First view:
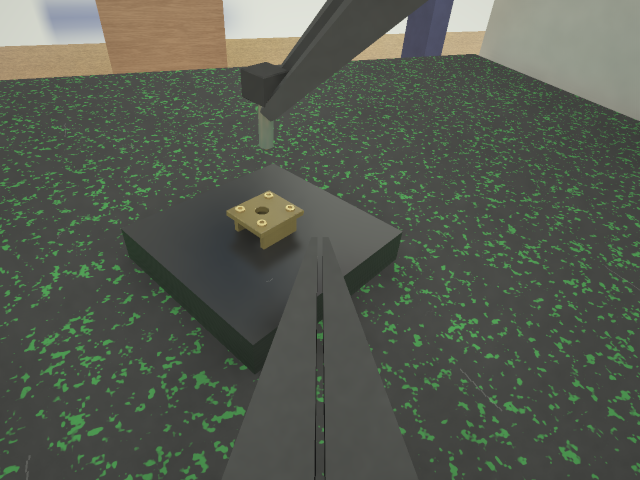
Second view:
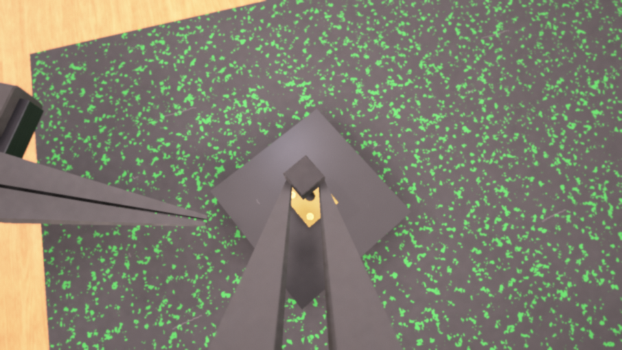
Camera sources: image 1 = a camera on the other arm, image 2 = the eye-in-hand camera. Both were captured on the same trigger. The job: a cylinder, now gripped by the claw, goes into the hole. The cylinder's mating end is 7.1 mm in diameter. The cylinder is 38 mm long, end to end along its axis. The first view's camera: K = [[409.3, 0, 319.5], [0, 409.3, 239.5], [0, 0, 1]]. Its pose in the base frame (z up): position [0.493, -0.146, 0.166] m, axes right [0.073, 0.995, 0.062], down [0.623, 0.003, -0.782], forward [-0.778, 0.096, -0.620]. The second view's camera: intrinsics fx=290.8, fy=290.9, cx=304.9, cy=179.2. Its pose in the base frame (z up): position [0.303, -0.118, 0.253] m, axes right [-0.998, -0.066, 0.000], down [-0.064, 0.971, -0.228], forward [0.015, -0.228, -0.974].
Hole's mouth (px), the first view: (262, 210)
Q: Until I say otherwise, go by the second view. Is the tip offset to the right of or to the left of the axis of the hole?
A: Left
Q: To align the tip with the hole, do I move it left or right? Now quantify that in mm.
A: 2.8 mm right
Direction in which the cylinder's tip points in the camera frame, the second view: [0.04, 0.23, 0.97]
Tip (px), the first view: (266, 147)
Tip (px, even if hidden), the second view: (306, 189)
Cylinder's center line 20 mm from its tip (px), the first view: (265, 108)
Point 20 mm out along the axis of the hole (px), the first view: (261, 178)
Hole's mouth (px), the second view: (310, 195)
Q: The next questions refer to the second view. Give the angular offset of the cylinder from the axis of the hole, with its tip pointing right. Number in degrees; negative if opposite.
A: +2
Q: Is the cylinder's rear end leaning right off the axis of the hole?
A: No
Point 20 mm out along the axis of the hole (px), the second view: (310, 190)
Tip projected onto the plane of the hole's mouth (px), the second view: (306, 199)
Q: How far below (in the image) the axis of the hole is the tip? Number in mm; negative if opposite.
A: +3.1
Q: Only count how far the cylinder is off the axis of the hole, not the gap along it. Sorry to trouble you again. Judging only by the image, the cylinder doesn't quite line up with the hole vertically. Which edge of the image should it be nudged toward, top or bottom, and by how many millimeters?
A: Top, 3.1 mm
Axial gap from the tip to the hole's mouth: 39.2 mm
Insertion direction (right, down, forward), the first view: [-0.06, 0.78, 0.62]
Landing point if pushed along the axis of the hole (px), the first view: (267, 212)
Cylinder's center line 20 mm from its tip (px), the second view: (305, 182)
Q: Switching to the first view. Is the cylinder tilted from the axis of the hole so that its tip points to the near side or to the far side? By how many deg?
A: 2 degrees to the far side
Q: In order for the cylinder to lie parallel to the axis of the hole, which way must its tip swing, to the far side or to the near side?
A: Near side
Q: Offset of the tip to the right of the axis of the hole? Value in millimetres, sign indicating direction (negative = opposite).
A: +3.1
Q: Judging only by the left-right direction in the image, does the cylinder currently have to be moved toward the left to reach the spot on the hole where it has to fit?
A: Yes
